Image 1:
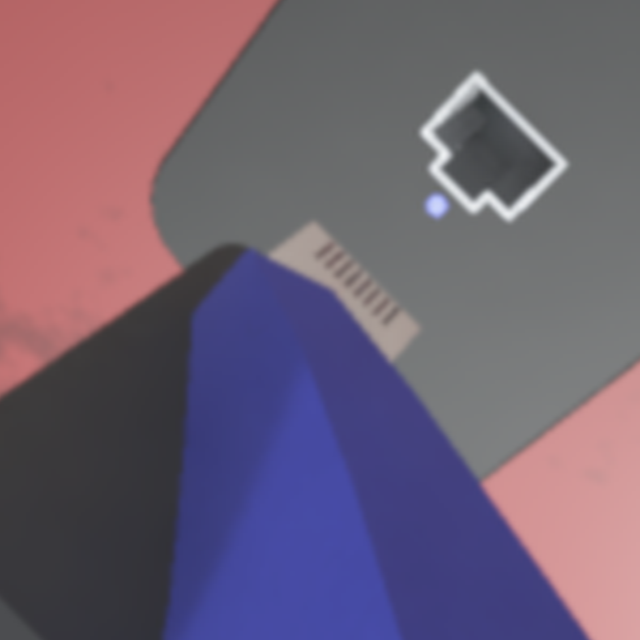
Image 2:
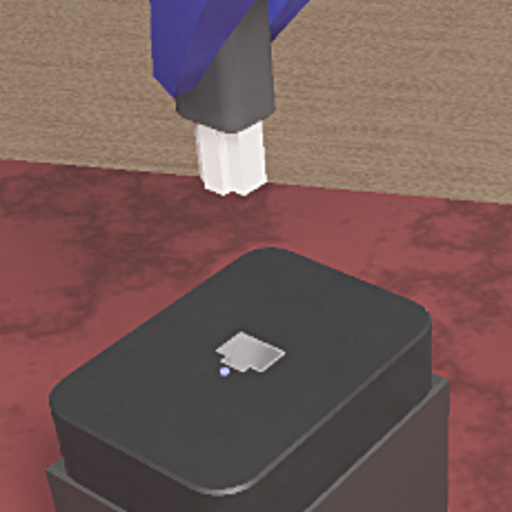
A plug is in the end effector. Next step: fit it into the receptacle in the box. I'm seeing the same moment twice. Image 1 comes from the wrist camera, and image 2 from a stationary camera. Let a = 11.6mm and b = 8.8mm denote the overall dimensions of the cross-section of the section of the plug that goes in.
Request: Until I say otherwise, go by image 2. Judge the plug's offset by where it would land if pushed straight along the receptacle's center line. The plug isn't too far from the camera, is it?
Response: No, it isn't.
